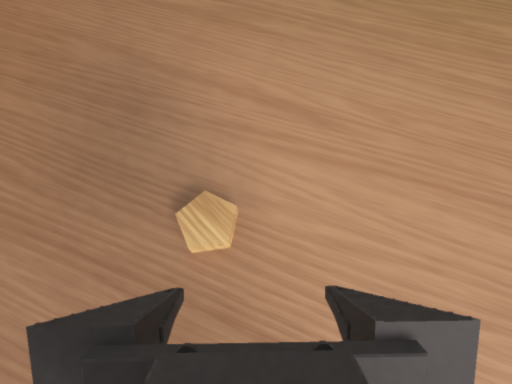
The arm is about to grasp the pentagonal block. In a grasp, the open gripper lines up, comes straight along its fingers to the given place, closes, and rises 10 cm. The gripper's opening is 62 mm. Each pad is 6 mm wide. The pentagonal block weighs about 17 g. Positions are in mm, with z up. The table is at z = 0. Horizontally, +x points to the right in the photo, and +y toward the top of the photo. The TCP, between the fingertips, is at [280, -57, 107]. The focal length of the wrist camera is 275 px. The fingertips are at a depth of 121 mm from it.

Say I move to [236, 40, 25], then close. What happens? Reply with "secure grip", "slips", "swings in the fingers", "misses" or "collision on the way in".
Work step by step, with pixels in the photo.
Open fingertips: [169, 187] and [240, 187]
Their height above the table: 25 mm
Way in: clear.
Between the pads: nothing. They close 15 mm to the side of it.
Answer: misses

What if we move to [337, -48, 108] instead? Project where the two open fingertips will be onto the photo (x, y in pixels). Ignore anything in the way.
[312, 271] and [448, 269]

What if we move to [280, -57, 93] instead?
[190, 297] and [318, 295]

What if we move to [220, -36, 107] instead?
[64, 246] and [195, 245]

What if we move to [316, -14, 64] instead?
[262, 232] and [357, 231]

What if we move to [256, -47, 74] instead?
[157, 282] and [267, 280]

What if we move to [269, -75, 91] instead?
[164, 339] and [298, 337]

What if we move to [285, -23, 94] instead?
[207, 230] and [322, 229]
